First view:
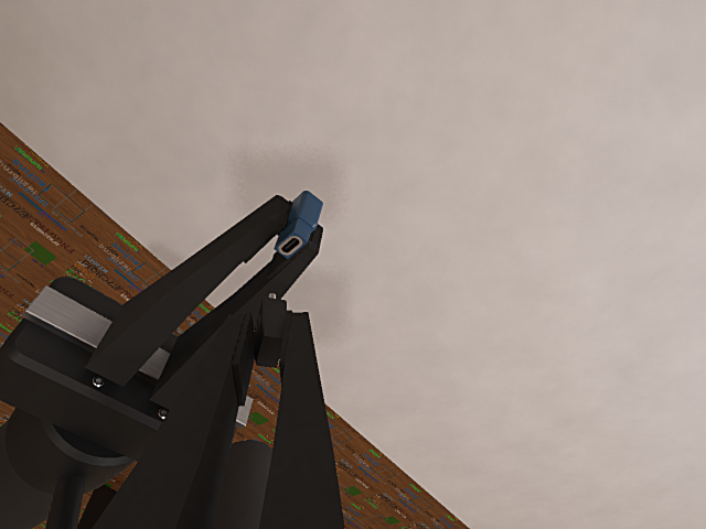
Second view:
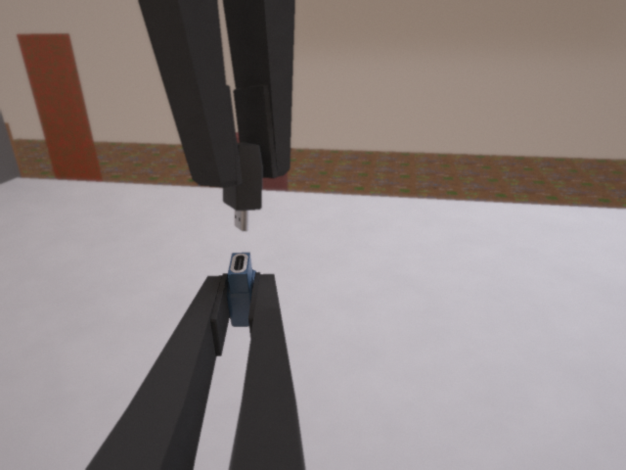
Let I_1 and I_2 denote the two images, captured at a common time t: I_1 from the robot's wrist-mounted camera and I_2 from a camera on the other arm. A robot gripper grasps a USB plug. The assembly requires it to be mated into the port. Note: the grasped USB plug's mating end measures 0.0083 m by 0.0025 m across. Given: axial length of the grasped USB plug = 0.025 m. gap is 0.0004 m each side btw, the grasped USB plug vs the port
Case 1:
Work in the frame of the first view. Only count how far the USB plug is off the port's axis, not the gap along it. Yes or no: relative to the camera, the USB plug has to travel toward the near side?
Yes
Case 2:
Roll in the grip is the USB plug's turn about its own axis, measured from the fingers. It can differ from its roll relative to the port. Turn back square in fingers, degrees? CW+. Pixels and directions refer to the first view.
-18°
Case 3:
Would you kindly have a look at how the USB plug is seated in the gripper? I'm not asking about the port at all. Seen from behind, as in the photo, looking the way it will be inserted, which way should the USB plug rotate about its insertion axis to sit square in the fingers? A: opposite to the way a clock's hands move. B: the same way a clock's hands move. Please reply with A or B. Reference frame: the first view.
A
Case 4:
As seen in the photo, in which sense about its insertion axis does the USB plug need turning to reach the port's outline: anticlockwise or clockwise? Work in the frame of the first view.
clockwise
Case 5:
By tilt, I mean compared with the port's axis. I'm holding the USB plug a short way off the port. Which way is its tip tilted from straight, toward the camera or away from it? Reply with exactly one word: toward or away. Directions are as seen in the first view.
away
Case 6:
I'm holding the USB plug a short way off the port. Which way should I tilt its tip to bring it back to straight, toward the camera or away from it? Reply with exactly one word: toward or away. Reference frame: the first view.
toward
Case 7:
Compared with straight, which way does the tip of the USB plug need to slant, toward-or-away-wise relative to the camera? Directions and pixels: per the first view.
Toward the camera
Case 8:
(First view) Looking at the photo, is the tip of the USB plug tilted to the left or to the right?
To the left.
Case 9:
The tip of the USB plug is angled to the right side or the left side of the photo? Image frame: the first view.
It is angled to the left side.
